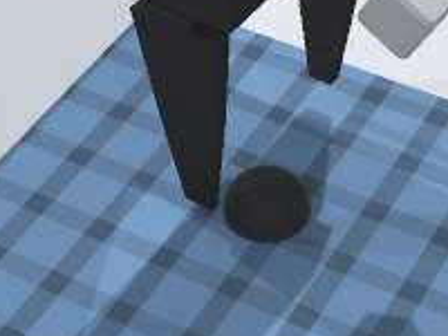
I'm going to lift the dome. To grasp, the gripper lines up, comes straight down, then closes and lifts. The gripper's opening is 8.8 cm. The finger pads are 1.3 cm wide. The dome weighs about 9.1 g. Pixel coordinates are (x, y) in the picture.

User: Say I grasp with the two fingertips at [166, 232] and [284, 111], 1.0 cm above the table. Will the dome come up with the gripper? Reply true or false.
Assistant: false
